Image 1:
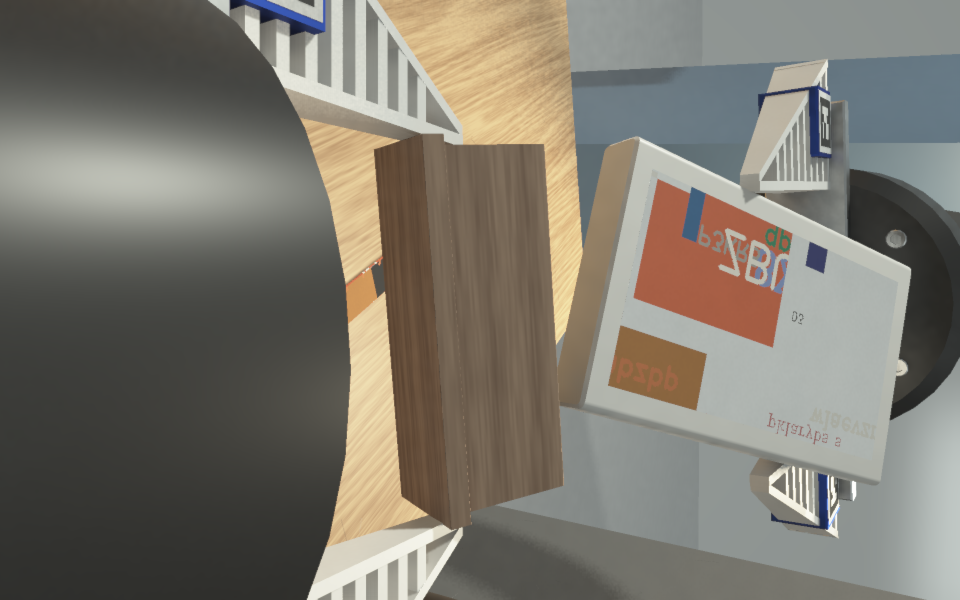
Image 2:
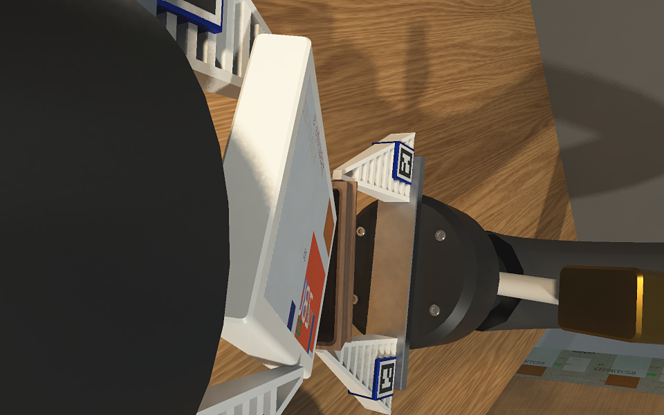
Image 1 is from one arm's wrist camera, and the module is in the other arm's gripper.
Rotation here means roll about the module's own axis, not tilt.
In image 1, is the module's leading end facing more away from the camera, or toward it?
toward
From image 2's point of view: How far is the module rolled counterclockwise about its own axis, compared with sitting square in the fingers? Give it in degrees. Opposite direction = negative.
-5
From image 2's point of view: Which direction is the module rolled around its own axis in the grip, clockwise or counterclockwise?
clockwise
